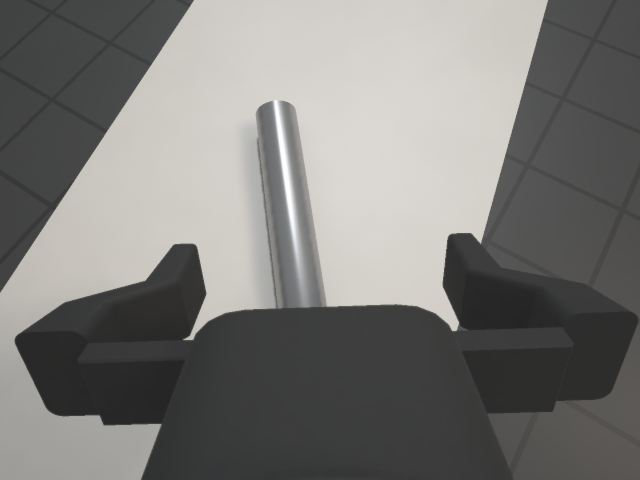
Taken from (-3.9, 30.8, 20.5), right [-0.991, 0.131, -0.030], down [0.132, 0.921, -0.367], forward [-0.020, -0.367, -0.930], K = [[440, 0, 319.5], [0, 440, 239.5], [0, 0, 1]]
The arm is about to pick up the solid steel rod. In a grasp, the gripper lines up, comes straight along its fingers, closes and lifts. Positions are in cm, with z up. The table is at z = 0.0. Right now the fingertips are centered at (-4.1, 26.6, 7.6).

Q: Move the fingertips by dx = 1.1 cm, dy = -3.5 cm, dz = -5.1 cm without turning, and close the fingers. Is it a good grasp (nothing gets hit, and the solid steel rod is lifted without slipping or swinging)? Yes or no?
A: No

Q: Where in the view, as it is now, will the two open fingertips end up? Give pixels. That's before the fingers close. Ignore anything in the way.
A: (205, 234) and (374, 228)

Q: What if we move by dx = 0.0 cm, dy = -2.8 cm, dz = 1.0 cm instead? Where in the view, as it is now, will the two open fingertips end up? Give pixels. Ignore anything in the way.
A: (190, 177) and (430, 168)

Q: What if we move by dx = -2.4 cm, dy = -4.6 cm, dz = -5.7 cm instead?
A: (282, 207) and (443, 201)

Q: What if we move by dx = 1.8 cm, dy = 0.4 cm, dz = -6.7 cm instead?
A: (205, 330) and (372, 325)
